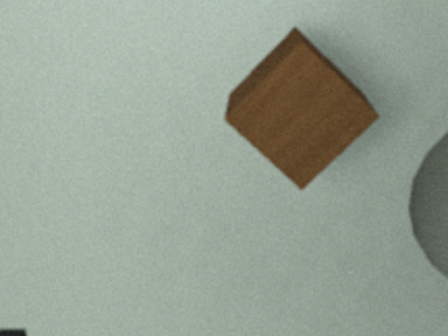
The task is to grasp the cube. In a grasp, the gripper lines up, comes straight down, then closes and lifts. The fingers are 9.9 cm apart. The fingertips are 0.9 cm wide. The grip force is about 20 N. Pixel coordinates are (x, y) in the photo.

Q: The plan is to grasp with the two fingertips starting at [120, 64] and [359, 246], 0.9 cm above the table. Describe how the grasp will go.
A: The fingers miss it, and close on air.
